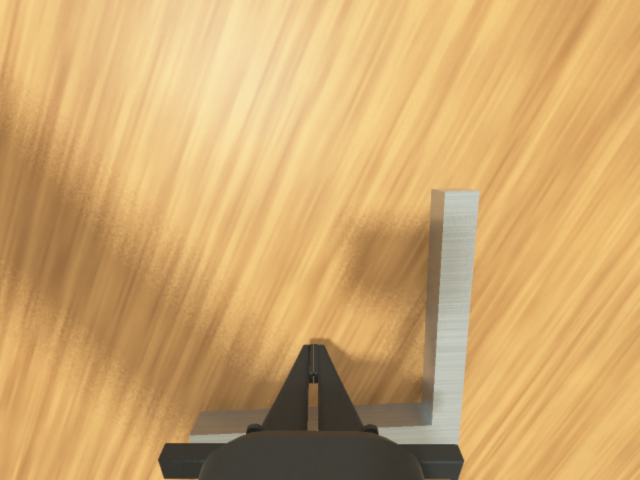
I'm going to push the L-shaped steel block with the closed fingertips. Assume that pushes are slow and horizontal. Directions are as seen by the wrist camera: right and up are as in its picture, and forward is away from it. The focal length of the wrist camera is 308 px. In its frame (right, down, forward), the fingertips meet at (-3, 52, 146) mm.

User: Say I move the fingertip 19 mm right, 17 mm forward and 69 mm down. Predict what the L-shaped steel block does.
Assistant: It slides, and turns counterclockwise by about 15° (seen from above).

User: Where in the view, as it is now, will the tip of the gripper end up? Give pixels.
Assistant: (351, 466)

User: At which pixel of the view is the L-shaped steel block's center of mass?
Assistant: (378, 377)
